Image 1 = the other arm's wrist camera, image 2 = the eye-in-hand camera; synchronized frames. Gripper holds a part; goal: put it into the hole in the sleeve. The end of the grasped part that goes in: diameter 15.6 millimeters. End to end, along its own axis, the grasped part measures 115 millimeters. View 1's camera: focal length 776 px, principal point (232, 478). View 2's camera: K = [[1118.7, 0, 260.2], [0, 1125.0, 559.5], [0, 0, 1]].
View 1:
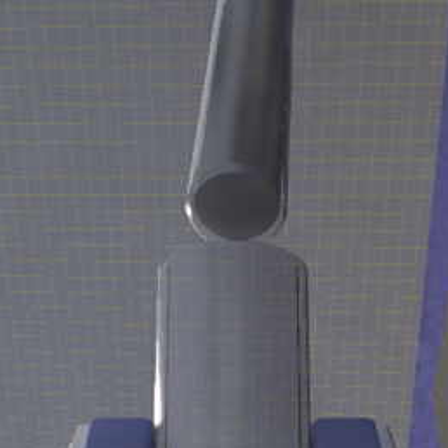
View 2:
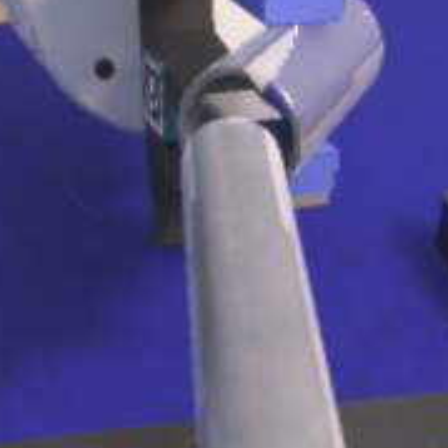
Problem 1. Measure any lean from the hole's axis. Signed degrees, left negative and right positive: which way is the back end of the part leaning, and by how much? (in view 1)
+3.7°
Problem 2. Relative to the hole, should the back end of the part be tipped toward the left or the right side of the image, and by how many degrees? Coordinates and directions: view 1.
Toward the left side, 3.7 degrees
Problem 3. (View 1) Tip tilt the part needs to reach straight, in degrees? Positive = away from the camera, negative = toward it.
+22.8°
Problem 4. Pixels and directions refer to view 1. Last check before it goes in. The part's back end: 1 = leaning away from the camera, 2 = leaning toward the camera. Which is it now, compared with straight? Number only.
1
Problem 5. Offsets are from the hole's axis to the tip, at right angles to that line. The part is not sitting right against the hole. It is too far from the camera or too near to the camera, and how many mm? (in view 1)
Too far from the camera, by 2.9 mm.
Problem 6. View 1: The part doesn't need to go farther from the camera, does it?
No, it doesn't.
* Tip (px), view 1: (236, 212)
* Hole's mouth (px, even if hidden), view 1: (232, 273)
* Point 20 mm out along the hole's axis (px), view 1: (232, 150)
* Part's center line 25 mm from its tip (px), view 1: (245, 119)
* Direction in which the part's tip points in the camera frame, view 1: [-0.07, 0.83, -0.56]
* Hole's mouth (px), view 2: (237, 136)
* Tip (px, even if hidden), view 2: (231, 165)
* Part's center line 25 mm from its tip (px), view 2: (241, 241)
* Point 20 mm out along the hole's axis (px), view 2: (193, 178)
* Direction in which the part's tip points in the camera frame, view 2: [-0.08, -0.68, 0.73]
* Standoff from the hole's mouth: 11.4 mm
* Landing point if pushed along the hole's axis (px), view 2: (254, 141)
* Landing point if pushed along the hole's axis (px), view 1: (236, 282)
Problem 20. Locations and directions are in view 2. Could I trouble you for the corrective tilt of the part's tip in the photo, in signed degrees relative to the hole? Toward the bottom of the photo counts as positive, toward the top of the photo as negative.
+3.9°
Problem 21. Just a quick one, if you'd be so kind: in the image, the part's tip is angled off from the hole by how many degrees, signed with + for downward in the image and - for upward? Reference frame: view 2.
-3.9°
